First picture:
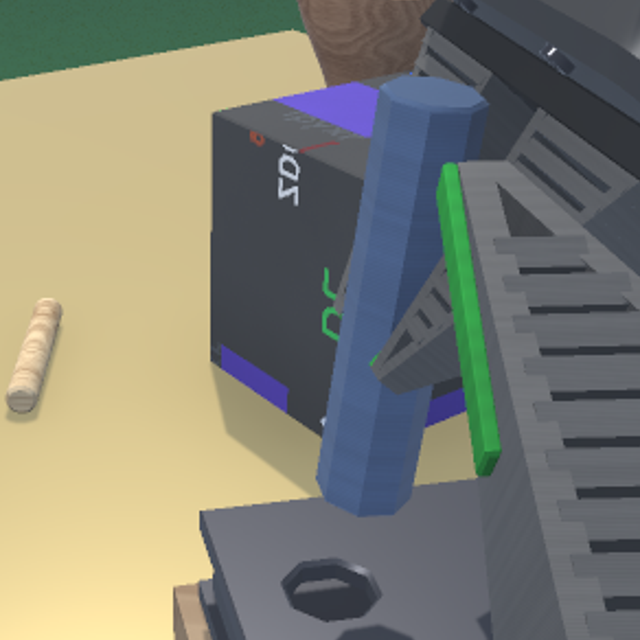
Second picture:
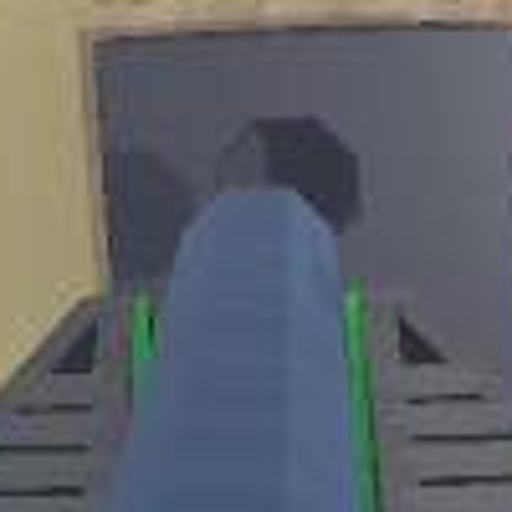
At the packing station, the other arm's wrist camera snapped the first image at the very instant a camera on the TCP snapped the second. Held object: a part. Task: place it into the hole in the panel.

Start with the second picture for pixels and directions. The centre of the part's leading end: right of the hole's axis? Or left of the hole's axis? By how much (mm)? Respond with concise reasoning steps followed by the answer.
Tip at (259, 256), hole at (287, 189)
Gap along the axis ≈ 21.4 mm
Pushed straight in, it lands at (256, 218)
Its miss has a component of 31.3 px left
Scale that way ≈ 8.99 px/mm
Offset = 31.3 / 8.99 = 3.5 mm
Final answer: 3.5 mm left

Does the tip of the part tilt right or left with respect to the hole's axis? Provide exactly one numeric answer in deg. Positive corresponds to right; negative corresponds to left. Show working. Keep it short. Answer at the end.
Tip at (259, 256)
50 mm back along its center line: (239, 493)
If it were straight, that would be at (271, 425)
The difference has a component of 32.0 px left
At about 16.62 px/mm, that's 32.0 / 16.62 = 1.9 mm
Its rear end leans asin(1.9 / 50) = 2° that way, so its tip points right
Final answer: +2

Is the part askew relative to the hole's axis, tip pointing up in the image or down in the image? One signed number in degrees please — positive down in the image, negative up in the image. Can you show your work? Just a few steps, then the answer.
Tip at (259, 256)
50 mm back along its center line: (239, 493)
If it were straight, that would be at (271, 425)
The difference has a component of 70.1 px down in the image
At about 15.58 px/mm, that's 70.1 / 15.58 = 4.5 mm
Its rear end leans asin(4.5 / 50) = 5° that way, so its tip points up in the image
Final answer: -5

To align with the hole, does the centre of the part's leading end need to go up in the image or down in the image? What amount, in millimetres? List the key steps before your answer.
Tip at (259, 256), hole at (287, 189)
Gap along the axis ≈ 21.4 mm
Pushed straight in, it lands at (256, 218)
Its miss has a component of 29.1 px down in the image
Scale that way ≈ 8.86 px/mm
Offset = 29.1 / 8.86 = 3.3 mm
Final answer: 3.3 mm up
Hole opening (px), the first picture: (331, 588)
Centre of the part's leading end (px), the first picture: (362, 491)
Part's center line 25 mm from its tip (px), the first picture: (386, 356)
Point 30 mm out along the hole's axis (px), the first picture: (339, 435)
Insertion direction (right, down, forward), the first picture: [-0.01, 0.92, 0.39]
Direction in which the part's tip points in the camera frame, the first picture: [-0.10, 0.91, 0.41]
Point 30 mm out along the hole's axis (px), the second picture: (299, 239)
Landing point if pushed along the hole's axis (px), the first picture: (355, 600)
